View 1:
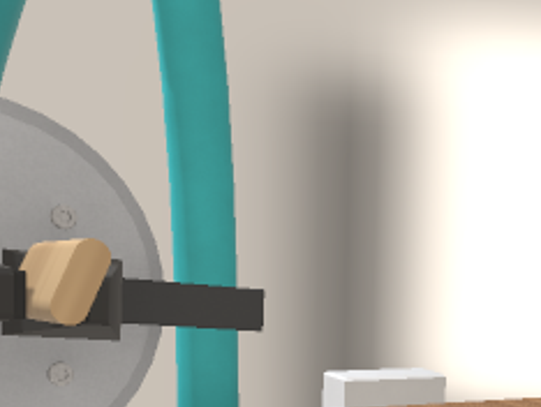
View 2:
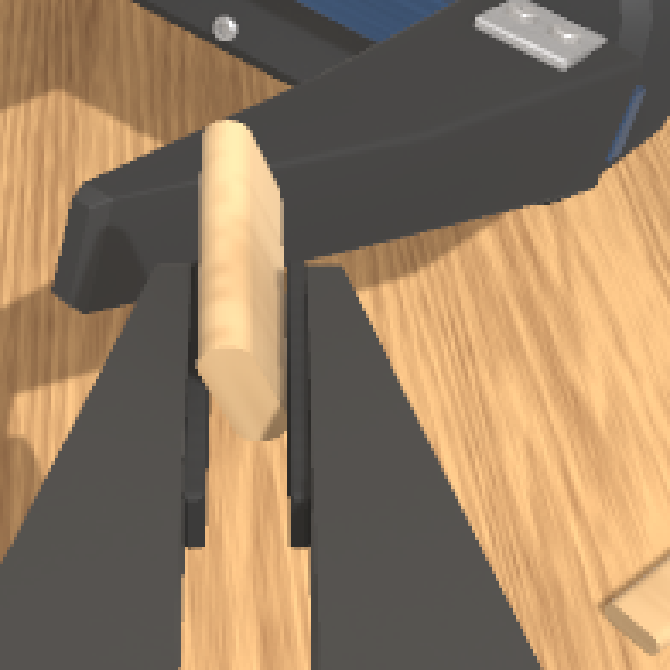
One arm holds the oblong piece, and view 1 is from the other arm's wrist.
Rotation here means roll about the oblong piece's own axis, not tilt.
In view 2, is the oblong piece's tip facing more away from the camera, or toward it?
Away
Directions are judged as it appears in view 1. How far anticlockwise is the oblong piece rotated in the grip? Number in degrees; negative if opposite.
-22
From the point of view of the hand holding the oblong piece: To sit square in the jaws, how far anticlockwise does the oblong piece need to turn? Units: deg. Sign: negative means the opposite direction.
-22
